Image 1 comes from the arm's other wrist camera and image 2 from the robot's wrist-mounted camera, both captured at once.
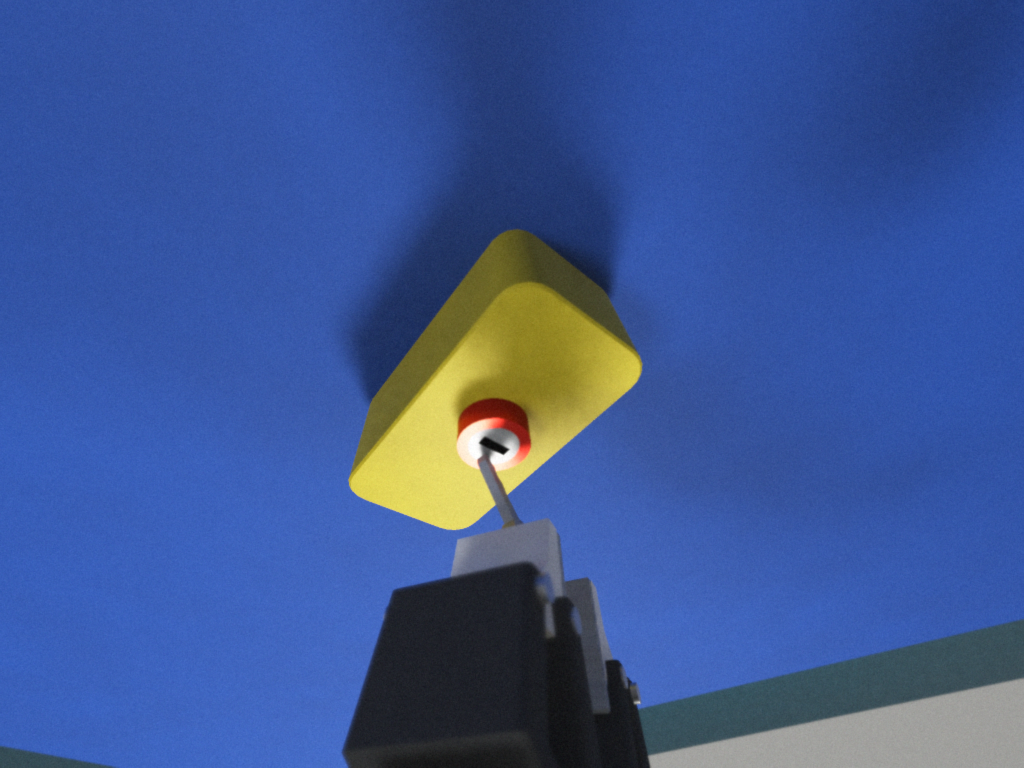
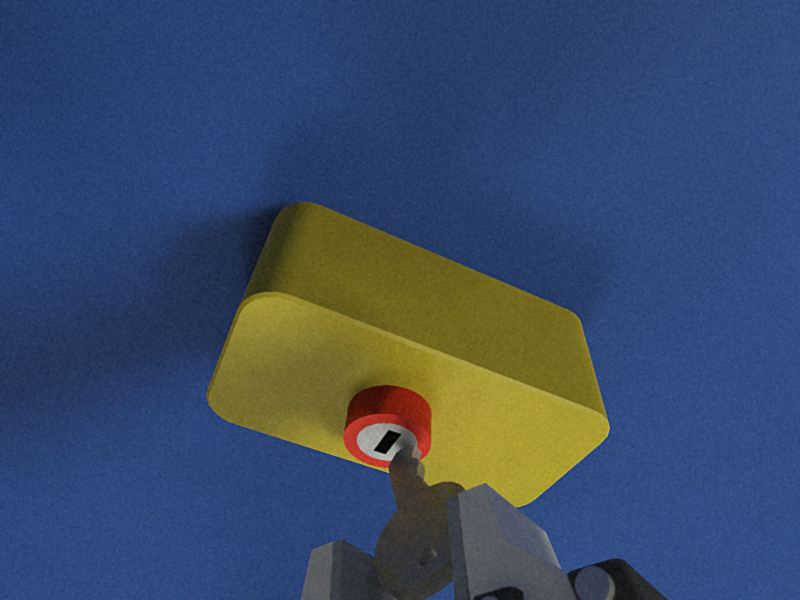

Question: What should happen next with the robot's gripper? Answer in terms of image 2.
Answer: Swing the grasped key's rear end 9 degrees to the left and 26 degrees away from the viewer, pivoting on its tip. Roll it 29 degrees anticlockwise, as seen from its rear end. Move the grasped key 4 mm to the left and 2 mm toward the viewer. Then guide it straight in.
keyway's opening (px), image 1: (494, 446)
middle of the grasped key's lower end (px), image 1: (482, 457)
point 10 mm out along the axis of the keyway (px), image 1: (495, 473)
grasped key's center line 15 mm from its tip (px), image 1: (504, 503)
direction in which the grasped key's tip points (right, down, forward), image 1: [-0.42, -0.75, 0.51]
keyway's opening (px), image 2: (387, 442)
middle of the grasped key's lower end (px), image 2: (403, 453)
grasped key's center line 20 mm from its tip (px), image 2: (417, 501)
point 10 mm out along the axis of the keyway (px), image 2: (383, 478)
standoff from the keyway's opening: 1 mm
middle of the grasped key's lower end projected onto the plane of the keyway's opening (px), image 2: (403, 449)
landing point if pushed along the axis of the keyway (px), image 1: (482, 454)
